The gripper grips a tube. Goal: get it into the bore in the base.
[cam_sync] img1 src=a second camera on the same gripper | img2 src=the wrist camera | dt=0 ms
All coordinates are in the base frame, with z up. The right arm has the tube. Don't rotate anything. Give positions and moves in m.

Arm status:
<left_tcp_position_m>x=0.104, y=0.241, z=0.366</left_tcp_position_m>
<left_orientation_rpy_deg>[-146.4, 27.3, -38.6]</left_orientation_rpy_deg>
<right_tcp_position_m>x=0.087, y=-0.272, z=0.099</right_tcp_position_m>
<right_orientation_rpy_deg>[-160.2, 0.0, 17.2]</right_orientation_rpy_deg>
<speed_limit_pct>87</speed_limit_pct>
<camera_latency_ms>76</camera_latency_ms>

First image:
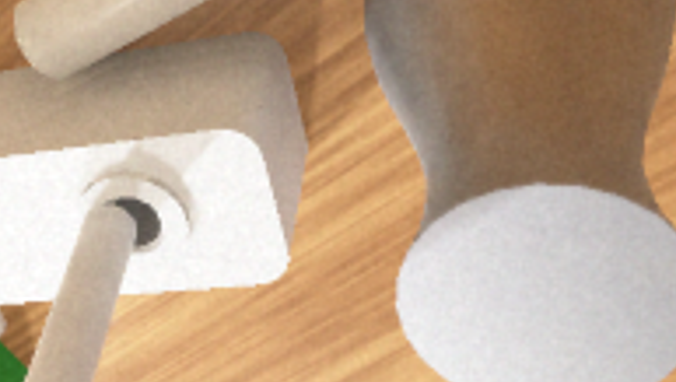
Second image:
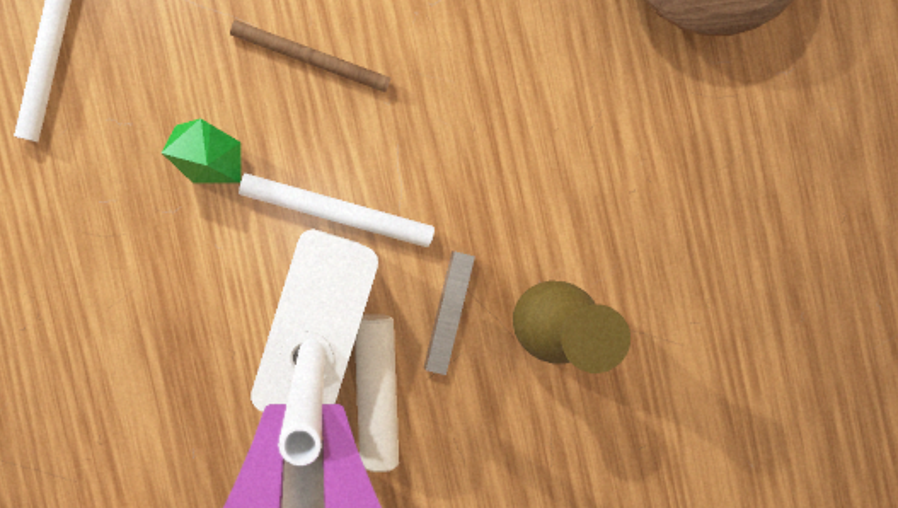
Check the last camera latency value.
76 ms
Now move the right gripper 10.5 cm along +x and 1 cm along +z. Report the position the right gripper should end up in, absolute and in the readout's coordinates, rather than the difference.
x=0.192, y=-0.272, z=0.109
